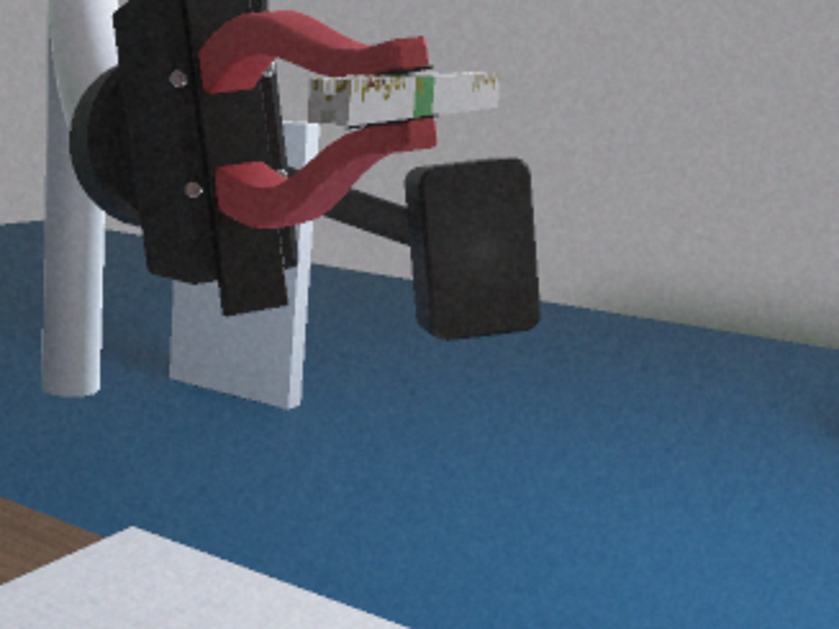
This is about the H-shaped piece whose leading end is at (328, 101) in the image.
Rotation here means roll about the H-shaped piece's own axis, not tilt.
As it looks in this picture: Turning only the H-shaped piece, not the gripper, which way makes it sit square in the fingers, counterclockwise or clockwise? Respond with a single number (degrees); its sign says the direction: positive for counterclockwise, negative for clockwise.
10.9
